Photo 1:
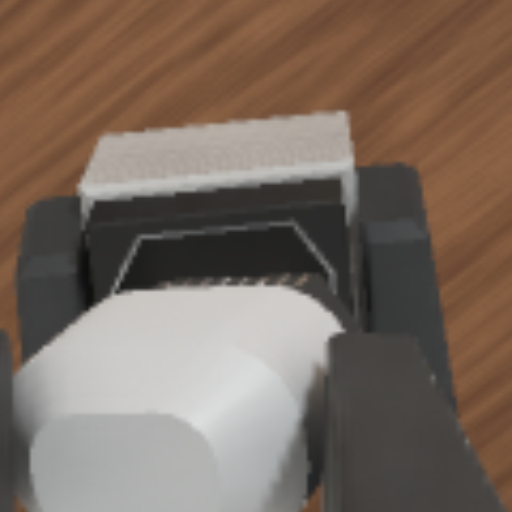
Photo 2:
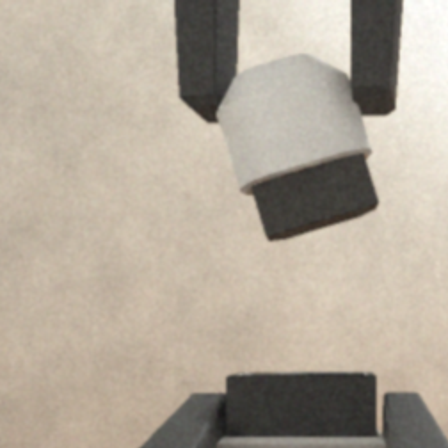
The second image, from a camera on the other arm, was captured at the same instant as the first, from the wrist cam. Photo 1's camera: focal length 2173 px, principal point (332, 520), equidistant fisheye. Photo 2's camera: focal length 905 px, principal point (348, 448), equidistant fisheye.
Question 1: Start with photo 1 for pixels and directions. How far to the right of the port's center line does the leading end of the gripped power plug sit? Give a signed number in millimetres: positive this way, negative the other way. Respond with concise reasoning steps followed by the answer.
Leading end at (250, 345), port at (223, 296)
Gap along the axis ≈ 27.6 mm
Pushed straight in, it lands at (254, 268)
Its miss has a component of 31.3 px right
Scale that way ≈ 9.87 px/mm
Offset = 31.3 / 9.87 = 3.2 mm
Final answer: 3.2
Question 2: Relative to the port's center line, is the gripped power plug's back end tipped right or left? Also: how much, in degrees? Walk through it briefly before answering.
Leading end at (250, 345)
30 mm back along its center line: (131, 468)
If it were straight, that would be at (244, 456)
The difference has a component of 113.8 px left
At about 13.09 px/mm, that's 113.8 / 13.09 = 8.7 mm
Its back end leans asin(8.7 / 30) = 17° that way, so its leading end points right
Final answer: Left, 17 degrees
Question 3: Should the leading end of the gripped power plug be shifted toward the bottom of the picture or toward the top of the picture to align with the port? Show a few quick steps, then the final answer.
Leading end at (250, 345), port at (223, 296)
Gap along the axis ≈ 27.6 mm
Pushed straight in, it lands at (254, 268)
Its miss has a component of 27.4 px toward the top of the picture
Scale that way ≈ 9.54 px/mm
Offset = 27.4 / 9.54 = 2.9 mm
Final answer: Down
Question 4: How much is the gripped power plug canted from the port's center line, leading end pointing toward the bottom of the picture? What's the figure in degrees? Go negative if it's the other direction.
-3
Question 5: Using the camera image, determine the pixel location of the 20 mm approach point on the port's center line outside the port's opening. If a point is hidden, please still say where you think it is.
(217, 351)
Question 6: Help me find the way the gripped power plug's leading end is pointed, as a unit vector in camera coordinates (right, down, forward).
[0.27, -0.39, 0.88]
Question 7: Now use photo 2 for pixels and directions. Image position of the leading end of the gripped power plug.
(322, 224)
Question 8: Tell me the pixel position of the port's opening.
(303, 373)
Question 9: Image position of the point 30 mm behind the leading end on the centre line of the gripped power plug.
(276, 77)
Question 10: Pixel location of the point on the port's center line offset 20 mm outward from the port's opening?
(303, 263)
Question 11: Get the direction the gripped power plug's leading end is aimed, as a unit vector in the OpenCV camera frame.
[0.29, 0.95, 0.13]
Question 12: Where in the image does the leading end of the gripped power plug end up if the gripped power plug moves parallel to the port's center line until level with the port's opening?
(322, 372)
